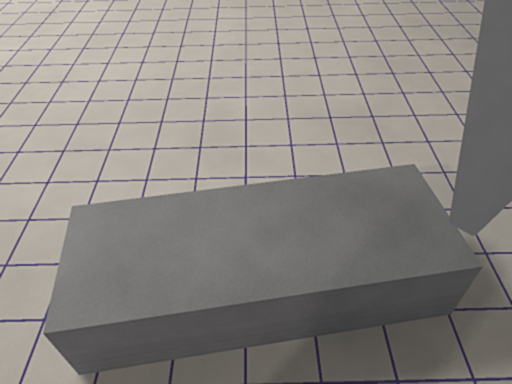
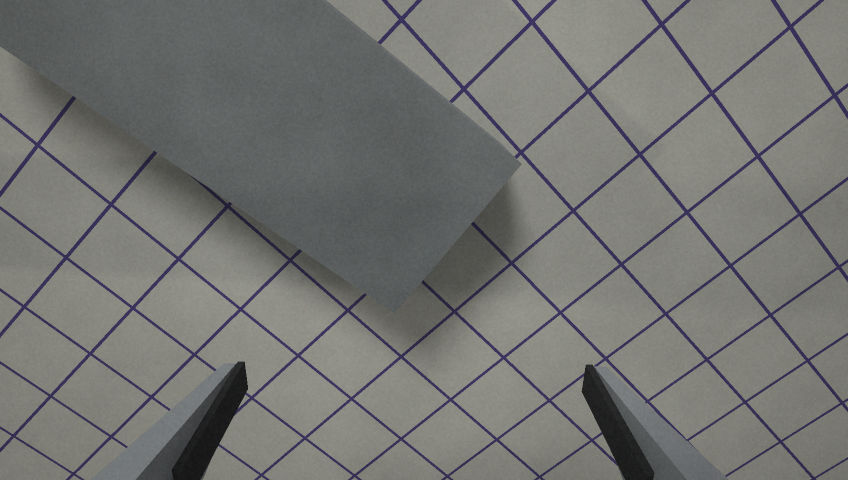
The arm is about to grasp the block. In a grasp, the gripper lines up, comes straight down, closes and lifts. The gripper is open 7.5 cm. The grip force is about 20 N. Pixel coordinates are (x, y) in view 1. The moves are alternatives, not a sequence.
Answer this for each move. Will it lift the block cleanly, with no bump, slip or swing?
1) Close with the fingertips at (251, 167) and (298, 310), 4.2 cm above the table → No.
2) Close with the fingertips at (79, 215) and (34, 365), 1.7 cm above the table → No.
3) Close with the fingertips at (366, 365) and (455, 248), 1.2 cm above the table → No.
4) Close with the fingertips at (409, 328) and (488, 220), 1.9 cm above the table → No.
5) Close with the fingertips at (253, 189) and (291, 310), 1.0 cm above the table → No.
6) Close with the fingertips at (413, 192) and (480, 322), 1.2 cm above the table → No.
